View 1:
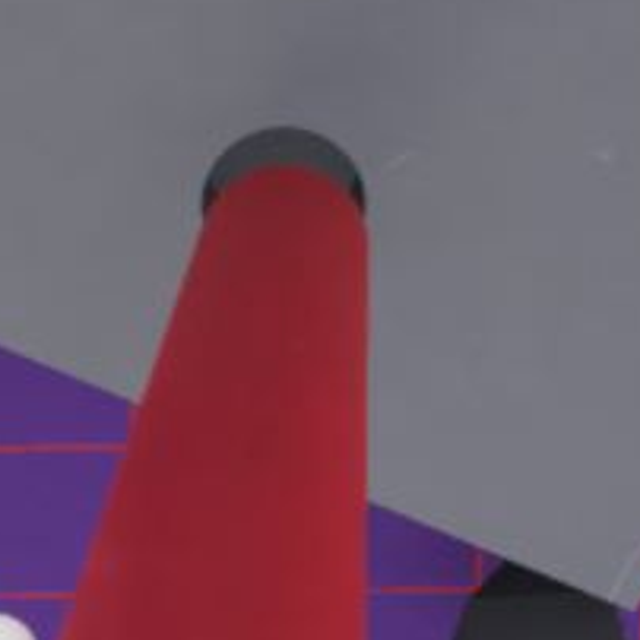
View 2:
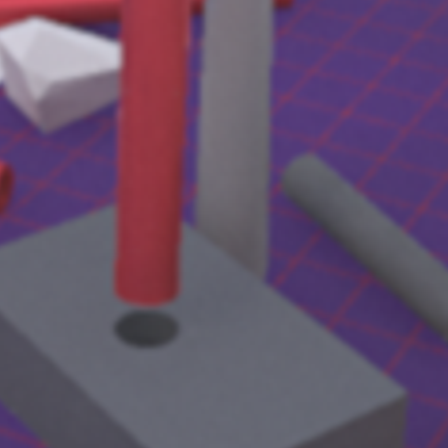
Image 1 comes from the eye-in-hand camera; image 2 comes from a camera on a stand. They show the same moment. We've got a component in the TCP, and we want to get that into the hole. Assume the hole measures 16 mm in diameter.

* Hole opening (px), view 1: [283, 205]
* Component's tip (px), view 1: [283, 249]
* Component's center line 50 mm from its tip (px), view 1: [252, 431]
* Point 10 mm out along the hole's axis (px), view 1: [284, 245]
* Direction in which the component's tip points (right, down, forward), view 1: [0.08, -0.35, 0.93]
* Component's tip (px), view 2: [146, 291]
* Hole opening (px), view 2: [146, 328]
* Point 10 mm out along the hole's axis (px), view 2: [146, 294]
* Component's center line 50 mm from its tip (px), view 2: [153, 93]
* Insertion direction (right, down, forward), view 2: [0.01, 0.87, 0.50]
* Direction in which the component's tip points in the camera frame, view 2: [-0.02, 0.93, 0.36]
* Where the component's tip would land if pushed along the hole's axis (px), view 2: [146, 328]
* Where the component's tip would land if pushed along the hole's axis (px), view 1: [282, 205]
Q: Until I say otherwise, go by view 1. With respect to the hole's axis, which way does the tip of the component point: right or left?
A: Right
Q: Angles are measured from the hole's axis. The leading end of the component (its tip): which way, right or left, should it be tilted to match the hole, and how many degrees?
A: Left, 3°
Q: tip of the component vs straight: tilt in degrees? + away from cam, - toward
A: +8°
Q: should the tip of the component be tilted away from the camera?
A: no
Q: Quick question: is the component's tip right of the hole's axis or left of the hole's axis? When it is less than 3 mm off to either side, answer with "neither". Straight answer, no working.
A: neither
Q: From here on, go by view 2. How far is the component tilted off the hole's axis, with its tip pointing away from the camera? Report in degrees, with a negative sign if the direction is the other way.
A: -9
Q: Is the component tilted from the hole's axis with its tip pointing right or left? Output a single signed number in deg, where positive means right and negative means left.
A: -1
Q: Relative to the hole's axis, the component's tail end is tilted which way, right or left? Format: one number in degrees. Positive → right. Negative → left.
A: +1
